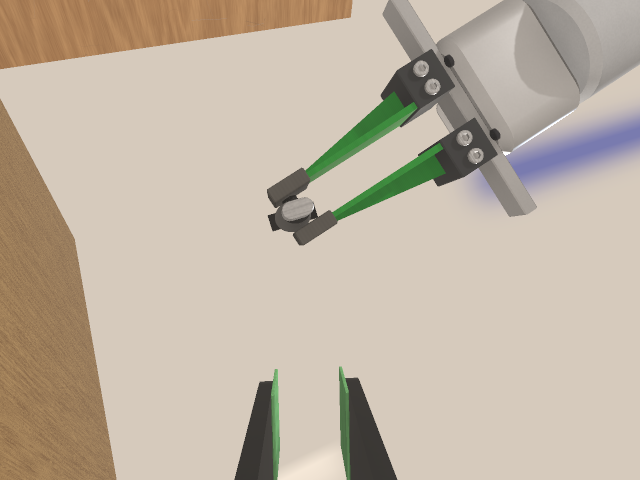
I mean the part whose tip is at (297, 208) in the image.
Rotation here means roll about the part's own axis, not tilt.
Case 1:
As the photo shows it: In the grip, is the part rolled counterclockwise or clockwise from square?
clockwise
